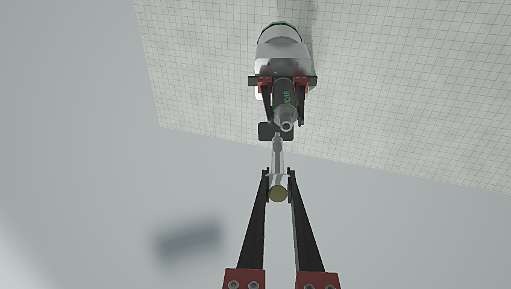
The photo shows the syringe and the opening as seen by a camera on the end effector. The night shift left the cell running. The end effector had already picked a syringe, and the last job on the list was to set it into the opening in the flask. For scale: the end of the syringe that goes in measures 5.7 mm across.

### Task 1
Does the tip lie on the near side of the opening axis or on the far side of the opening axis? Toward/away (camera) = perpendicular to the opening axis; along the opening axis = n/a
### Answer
Far side
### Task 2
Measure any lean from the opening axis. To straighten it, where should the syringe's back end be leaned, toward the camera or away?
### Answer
It should be leaned away from the camera.
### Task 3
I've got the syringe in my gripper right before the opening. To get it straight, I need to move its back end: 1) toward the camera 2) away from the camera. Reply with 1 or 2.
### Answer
2
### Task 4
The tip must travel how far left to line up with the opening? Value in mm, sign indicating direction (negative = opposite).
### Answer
-9
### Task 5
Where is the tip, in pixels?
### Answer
(277, 133)
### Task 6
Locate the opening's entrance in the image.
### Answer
(286, 126)
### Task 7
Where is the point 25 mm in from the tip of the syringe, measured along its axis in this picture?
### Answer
(277, 143)
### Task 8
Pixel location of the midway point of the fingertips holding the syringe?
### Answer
(278, 173)
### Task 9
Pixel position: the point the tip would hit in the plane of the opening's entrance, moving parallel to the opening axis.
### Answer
(277, 132)
